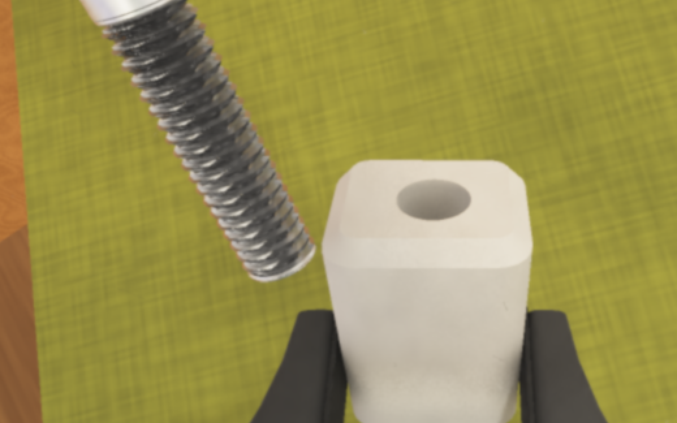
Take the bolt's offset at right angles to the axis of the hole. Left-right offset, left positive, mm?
18.0 mm
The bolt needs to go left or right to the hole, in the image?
Right
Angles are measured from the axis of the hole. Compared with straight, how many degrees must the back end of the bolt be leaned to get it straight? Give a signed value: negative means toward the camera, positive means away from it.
-5°
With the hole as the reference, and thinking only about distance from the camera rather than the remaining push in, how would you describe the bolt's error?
Closer to the camera than the target
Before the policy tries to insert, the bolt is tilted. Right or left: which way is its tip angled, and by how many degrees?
Right, 14 degrees
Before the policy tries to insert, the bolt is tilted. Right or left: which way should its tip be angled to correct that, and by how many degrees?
Left, 14 degrees
